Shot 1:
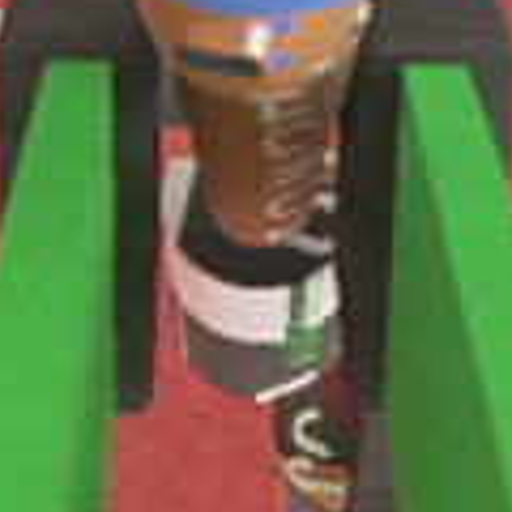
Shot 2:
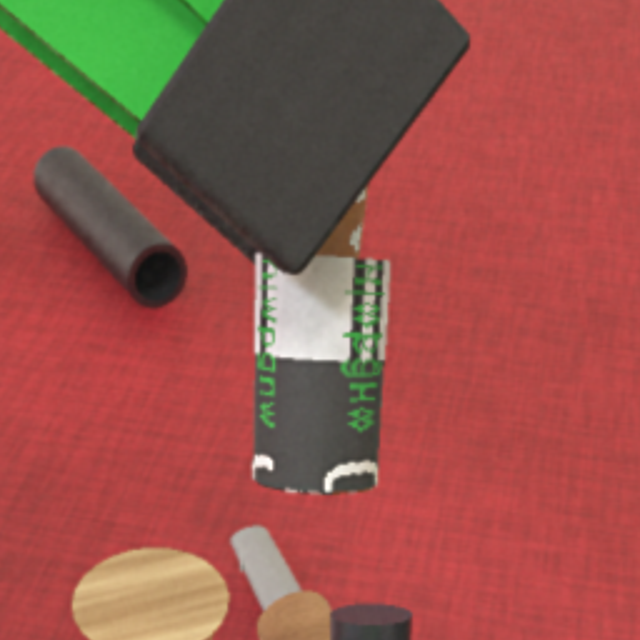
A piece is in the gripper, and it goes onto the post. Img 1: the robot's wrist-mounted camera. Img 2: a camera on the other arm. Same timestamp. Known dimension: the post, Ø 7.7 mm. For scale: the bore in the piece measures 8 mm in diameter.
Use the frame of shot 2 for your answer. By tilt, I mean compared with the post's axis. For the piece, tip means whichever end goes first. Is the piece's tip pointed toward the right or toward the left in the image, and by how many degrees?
Toward the left, 3°
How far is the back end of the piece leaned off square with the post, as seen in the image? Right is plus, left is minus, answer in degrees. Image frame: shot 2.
3°
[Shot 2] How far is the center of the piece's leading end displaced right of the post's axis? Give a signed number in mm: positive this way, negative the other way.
-5.3
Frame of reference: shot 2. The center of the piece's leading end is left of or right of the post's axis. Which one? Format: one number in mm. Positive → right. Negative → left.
-5.3
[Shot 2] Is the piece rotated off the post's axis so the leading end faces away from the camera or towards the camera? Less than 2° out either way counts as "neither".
neither
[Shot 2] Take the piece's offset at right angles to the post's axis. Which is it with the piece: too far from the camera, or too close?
Too far from the camera, 7.0 mm.
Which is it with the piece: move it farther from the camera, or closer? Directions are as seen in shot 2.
Move it closer to the camera, 7.0 mm.
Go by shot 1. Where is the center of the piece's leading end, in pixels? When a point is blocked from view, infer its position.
[260, 321]
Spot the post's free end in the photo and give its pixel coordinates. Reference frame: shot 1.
[368, 318]
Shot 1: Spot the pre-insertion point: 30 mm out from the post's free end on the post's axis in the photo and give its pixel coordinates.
[381, 157]
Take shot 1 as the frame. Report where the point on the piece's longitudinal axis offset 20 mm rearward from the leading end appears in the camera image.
[260, 196]
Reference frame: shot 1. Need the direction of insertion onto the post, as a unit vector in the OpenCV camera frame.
[0.03, 0.45, 0.89]
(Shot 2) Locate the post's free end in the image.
[371, 613]
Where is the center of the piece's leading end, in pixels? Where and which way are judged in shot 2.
[315, 483]
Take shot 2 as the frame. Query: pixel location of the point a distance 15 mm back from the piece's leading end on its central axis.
[321, 314]
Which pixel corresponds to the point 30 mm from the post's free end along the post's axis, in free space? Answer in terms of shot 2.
[373, 262]
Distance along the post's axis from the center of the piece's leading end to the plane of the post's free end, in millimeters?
10.9 mm
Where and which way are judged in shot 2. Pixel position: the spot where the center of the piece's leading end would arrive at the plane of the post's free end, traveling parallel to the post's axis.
[316, 595]
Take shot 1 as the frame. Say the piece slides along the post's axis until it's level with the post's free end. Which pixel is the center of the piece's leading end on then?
[264, 369]
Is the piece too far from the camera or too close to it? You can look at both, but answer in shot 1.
Too close to the camera, by 4.0 mm.
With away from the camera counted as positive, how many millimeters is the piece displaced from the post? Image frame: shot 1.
-4.0 mm
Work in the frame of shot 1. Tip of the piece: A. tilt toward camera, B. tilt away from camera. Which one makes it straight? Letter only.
B
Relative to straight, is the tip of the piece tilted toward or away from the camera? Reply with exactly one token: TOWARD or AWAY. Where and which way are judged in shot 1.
TOWARD
